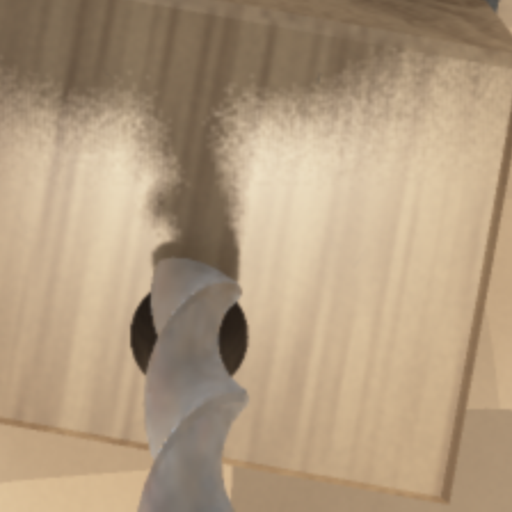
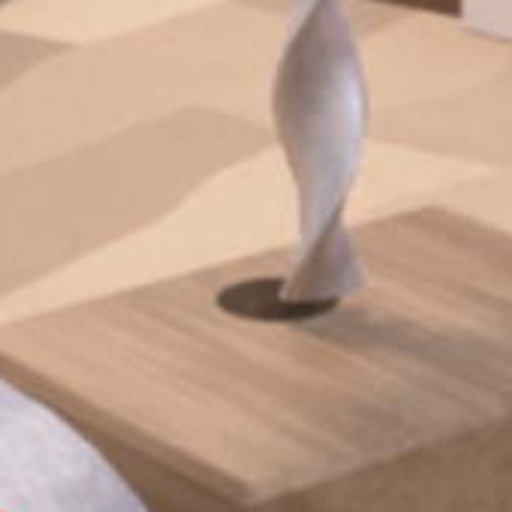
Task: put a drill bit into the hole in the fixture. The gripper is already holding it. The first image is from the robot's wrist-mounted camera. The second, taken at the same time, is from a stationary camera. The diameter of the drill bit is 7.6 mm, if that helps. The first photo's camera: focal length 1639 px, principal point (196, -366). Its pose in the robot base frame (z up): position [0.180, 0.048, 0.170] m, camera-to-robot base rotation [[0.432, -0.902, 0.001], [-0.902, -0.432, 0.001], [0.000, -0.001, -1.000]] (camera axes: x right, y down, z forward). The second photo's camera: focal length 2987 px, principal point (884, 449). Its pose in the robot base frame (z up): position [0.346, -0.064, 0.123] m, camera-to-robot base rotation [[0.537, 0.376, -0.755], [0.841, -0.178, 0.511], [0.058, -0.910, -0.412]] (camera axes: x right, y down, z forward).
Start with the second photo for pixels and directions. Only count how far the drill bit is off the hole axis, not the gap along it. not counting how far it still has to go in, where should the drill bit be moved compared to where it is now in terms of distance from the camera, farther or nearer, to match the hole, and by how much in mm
farther, 4.2 mm

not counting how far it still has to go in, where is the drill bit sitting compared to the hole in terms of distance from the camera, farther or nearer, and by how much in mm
nearer, 4.2 mm

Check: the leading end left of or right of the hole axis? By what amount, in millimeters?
Right, 3.7 mm
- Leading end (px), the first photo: (196, 282)
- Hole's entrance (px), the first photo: (189, 336)
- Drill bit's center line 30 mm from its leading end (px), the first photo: (196, 460)
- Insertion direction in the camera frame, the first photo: [0.00, 0.00, 1.00]
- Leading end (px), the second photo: (323, 290)
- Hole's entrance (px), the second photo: (278, 299)
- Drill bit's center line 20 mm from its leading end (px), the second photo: (318, 56)
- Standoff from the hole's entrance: 2.3 mm
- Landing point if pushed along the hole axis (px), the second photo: (323, 317)
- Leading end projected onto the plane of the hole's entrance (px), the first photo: (196, 271)

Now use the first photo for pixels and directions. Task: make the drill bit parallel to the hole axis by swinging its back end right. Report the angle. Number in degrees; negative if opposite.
0
